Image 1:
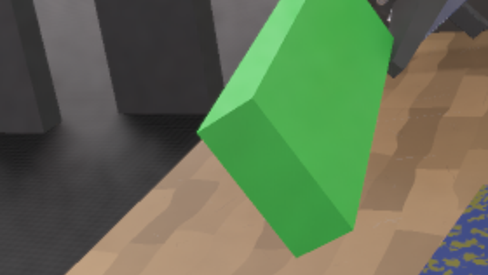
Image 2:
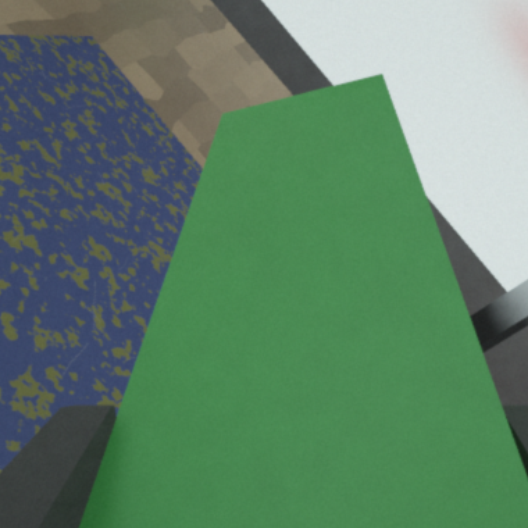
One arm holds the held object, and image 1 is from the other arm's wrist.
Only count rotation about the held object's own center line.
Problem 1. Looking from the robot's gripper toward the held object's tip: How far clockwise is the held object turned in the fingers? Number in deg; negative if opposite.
-14
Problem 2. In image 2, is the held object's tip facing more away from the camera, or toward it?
away
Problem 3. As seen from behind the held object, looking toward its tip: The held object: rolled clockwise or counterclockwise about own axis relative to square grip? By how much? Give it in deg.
counterclockwise, 14°
